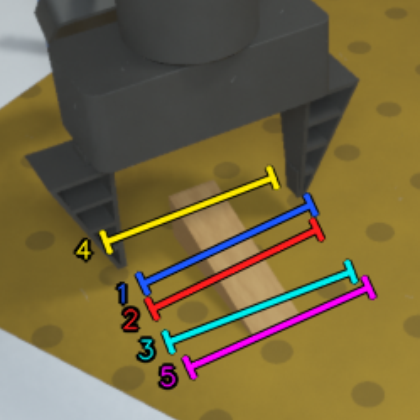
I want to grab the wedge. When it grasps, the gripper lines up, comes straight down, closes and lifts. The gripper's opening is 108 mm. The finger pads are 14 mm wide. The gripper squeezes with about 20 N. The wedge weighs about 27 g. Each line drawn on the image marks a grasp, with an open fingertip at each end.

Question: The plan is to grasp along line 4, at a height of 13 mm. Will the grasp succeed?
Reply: Yes.
